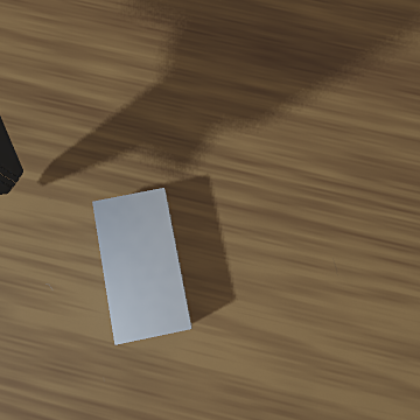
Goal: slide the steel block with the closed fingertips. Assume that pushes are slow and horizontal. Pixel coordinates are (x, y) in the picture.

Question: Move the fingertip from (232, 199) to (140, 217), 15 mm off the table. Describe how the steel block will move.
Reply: It slides, and turns counterclockwise by about 25° (seen from above).
